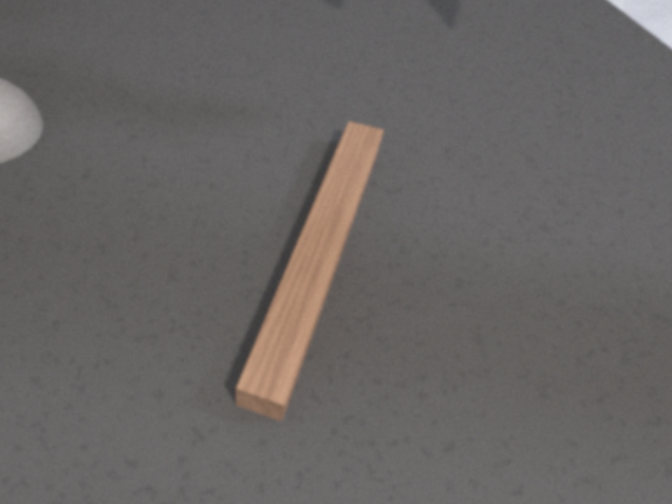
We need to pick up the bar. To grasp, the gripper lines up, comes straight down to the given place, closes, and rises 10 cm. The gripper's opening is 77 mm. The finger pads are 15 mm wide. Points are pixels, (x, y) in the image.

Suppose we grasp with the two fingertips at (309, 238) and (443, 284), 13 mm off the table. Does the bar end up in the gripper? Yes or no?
No
